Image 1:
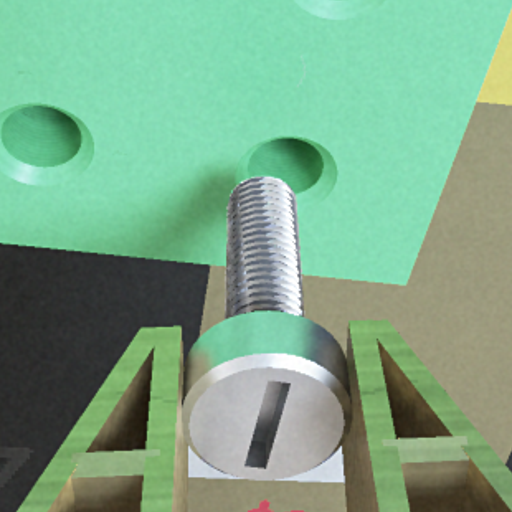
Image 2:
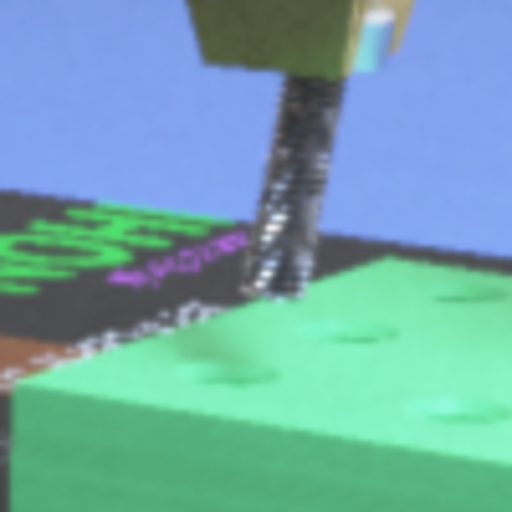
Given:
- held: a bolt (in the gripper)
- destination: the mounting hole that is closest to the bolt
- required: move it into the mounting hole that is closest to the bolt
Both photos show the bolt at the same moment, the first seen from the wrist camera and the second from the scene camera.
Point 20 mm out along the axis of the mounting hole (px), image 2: [237, 143]
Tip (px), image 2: [272, 294]
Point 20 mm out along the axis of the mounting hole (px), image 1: [298, 343]

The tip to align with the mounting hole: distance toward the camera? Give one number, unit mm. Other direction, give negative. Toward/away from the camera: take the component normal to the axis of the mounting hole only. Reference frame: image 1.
-3.0

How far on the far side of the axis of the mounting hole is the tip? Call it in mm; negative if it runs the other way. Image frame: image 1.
-3.0
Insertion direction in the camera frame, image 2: [-0.04, 0.99, 0.16]
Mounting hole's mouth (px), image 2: [227, 373]
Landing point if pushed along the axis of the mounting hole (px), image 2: [268, 371]

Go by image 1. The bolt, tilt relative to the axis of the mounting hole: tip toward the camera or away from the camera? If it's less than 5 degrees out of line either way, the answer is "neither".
Away

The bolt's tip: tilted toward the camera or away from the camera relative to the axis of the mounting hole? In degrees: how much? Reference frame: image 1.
9 degrees away
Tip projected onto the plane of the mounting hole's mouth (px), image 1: [259, 151]
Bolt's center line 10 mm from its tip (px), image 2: [294, 182]
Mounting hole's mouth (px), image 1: [286, 175]
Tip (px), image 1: [262, 202]

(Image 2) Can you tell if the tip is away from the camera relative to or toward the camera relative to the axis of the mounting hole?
Away

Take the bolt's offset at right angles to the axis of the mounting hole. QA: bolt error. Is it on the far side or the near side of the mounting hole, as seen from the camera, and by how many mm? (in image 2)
Far side, 1.5 mm
